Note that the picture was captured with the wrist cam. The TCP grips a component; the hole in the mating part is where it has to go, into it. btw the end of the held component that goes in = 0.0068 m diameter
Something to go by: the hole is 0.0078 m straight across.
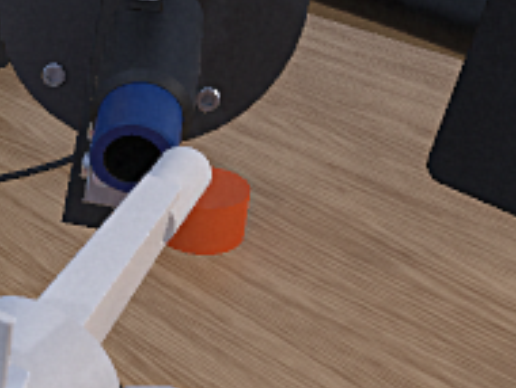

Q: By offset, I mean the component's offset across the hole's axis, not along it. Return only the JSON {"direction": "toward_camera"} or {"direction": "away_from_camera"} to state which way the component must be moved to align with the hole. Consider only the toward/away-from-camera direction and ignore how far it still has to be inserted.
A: {"direction": "away_from_camera"}

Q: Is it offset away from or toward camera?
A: Toward

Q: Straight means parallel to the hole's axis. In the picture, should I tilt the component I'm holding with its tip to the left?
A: Yes

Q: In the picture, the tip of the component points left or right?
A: right

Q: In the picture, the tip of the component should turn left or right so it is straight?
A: left

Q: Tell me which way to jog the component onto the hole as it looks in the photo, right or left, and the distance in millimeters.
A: Left, 7 millimeters
